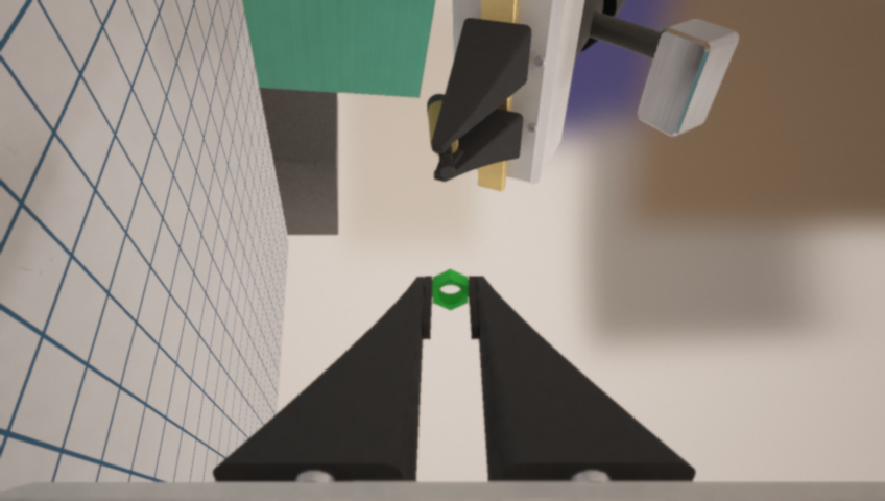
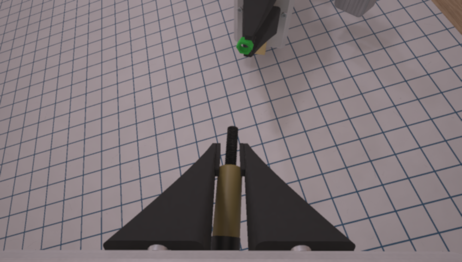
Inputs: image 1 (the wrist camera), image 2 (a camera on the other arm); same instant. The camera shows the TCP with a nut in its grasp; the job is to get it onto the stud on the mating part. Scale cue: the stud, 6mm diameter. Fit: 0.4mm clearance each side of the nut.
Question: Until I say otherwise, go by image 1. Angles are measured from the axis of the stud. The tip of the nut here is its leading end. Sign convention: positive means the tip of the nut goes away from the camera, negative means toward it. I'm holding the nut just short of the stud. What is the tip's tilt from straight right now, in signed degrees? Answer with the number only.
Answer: 10
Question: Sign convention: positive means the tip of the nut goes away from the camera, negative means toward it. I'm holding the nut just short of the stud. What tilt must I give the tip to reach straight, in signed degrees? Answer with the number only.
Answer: -10
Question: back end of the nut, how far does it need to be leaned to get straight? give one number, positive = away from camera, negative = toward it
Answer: +10°
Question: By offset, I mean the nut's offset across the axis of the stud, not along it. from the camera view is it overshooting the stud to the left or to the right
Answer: to the left
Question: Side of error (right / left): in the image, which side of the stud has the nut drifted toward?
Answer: Left
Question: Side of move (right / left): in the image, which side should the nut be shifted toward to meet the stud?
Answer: Right
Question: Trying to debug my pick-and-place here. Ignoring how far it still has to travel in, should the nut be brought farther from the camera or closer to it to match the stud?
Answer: Farther
